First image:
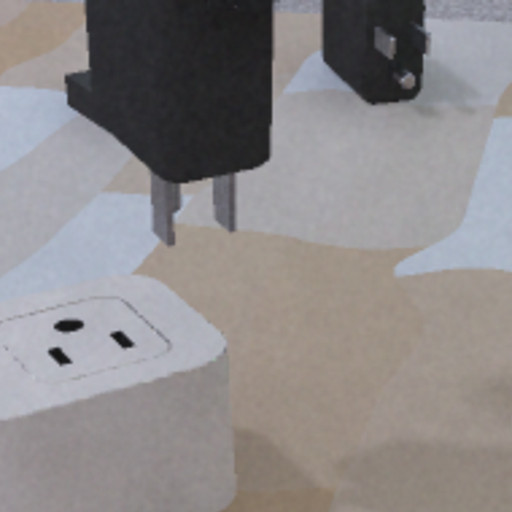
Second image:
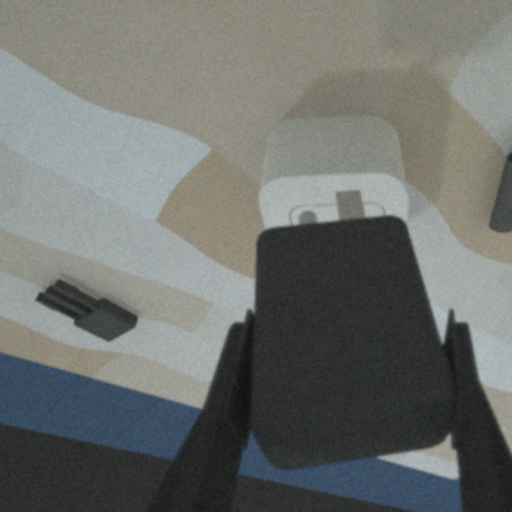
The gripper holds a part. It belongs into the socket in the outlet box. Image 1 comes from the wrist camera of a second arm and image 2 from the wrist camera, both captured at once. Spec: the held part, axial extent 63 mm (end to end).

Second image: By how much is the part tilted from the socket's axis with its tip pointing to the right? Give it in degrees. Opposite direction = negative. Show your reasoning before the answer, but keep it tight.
Tip at [330, 214]
50 mm back along its center line: [351, 373]
If it were straight, that would be at [328, 377]
The difference has a component of 22.6 px to the right
At about 5.15 px/mm, that's 22.6 / 5.15 = 4.4 mm
Its rear end leans asin(4.4 / 50) = 5° that way, so its tip points to the left
=> -5

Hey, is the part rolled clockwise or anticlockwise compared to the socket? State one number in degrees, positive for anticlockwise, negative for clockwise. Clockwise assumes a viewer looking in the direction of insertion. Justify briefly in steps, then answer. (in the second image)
Across its tip, its midline runs from [299, 217] to [360, 211]
Matched to the socket, that would run from [299, 217] to [360, 211]
So it's rolled about 0°
=> 0

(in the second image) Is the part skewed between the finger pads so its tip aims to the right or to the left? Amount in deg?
left, 9°

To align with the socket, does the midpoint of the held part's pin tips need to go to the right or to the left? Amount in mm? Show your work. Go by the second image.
Tip at [330, 214], socket at [340, 237]
Gap along the axis ≈ 17.2 mm
Pushed straight in, it lands at [330, 176]
Its miss has a component of 9.3 px to the left
Scale that way ≈ 3.25 px/mm
Offset = 9.3 / 3.25 = 2.9 mm
=> right, 2.9 mm

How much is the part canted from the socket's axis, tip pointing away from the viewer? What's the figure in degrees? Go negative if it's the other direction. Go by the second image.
1

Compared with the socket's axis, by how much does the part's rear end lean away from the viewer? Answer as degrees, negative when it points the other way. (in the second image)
-1

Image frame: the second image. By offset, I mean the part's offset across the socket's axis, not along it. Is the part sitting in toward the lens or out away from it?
in
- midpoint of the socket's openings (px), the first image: [80, 337]
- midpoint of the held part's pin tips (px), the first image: [182, 222]
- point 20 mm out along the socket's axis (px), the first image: [66, 235]
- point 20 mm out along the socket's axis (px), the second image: [340, 282]
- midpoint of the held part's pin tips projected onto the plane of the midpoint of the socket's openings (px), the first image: [189, 307]
